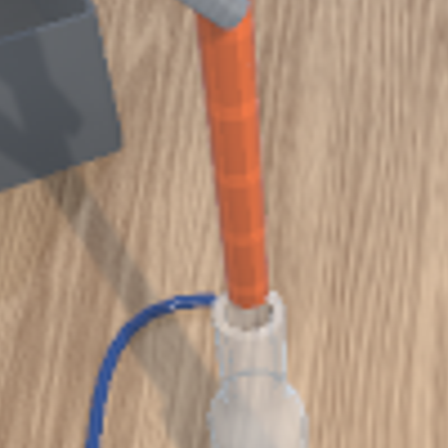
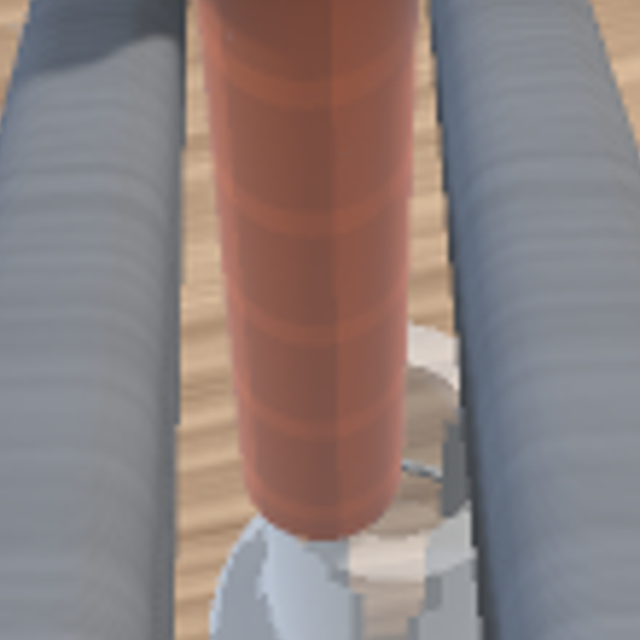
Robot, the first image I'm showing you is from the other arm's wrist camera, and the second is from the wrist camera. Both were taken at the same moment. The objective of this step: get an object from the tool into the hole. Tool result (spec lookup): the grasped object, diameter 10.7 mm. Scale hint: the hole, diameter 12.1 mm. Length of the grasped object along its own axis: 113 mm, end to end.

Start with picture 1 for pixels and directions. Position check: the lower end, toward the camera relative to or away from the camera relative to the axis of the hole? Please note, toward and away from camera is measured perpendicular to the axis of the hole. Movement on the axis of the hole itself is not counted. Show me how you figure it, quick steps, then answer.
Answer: Picture 1: lower end at (248, 291), hole at (248, 311)
Picture 2: lower end at (321, 462), hole at (392, 449)
Let g be the gap along the axis, d the offset away from picture 1's camera, and s the offset to the right in picture 1
s ≈ 0.4 mm
In picture 1 it looks 4.7 mm out along the axis: 0.65 g + 0.76 d = 4.7
In picture 2 it looks -4.7 mm across the axis (right is positive): -0.92 d - 0.39 s = -4.7
Solving: g = 1.5 mm, d = 4.9 mm
So: Away
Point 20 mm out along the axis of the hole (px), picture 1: (243, 252)
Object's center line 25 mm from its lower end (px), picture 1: (241, 214)
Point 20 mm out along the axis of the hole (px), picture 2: (395, 346)
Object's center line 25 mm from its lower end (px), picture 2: (317, 332)
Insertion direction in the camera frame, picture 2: [0.03, 0.48, 0.87]
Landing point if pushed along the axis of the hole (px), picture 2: (321, 469)
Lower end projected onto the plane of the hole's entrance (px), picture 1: (248, 295)
